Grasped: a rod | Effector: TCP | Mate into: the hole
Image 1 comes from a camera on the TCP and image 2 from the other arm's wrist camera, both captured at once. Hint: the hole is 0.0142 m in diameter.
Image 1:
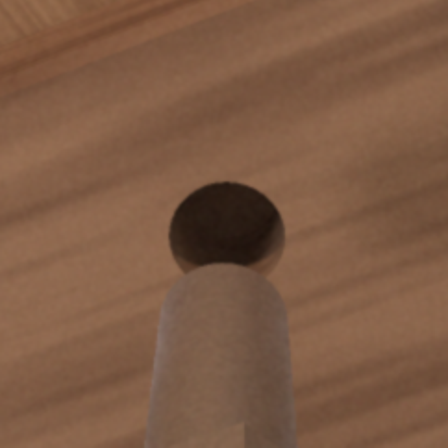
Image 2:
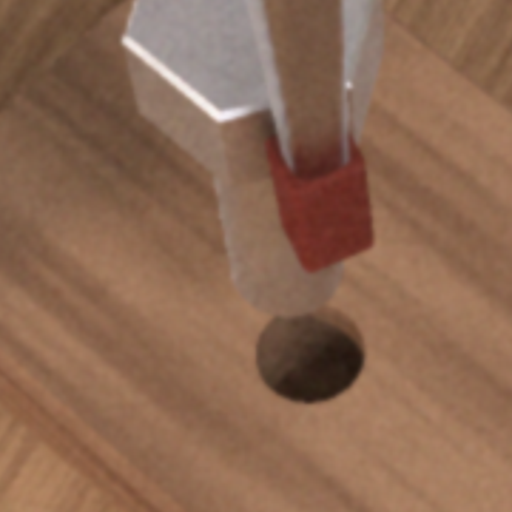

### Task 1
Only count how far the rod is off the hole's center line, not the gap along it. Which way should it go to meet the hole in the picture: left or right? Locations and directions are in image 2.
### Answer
Right
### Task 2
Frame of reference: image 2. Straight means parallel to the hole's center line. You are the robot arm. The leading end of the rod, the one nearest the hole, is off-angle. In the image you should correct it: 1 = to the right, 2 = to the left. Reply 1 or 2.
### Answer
1
